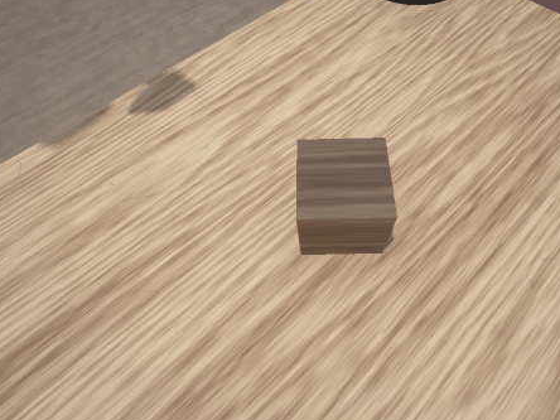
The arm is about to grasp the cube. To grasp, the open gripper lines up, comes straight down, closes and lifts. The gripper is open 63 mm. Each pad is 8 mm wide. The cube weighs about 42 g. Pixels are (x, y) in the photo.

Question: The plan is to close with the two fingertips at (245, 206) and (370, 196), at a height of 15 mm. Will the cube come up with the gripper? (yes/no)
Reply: no
